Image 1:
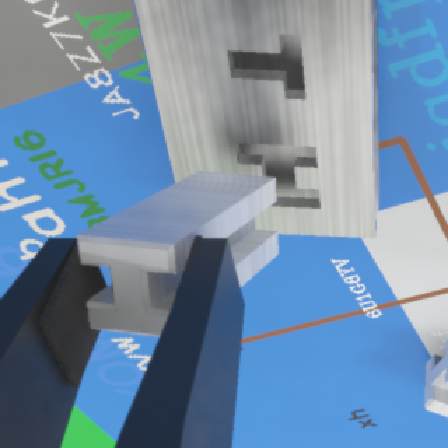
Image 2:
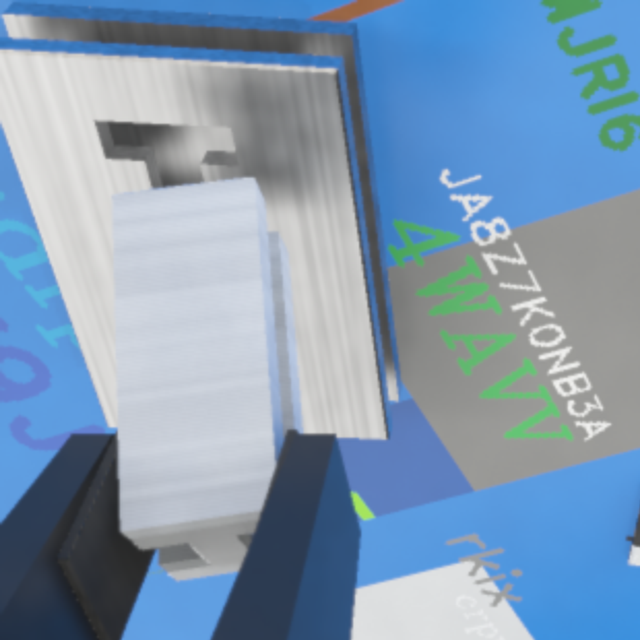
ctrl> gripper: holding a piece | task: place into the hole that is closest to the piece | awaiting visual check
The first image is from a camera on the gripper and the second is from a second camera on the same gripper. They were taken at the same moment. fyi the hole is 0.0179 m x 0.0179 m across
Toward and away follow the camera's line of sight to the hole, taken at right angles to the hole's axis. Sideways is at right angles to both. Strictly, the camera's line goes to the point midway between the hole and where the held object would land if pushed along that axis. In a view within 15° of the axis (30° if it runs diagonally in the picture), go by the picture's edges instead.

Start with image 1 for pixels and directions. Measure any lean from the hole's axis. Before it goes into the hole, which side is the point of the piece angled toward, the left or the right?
It's angled toward the right.
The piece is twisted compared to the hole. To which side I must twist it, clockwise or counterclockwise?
Clockwise
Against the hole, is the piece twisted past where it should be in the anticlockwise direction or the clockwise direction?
anticlockwise
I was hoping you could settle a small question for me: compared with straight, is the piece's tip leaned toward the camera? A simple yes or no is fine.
No
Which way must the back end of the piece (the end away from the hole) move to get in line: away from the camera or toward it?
Away from the camera
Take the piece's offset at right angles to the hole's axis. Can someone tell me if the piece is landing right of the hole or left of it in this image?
It's landing left of it.
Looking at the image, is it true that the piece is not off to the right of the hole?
Yes
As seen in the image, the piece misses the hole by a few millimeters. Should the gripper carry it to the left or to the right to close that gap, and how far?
To the right, 6.2 mm
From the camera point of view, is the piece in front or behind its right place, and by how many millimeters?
Behind, 3.4 mm
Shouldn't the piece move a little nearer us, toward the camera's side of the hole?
Yes
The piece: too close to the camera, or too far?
Too far
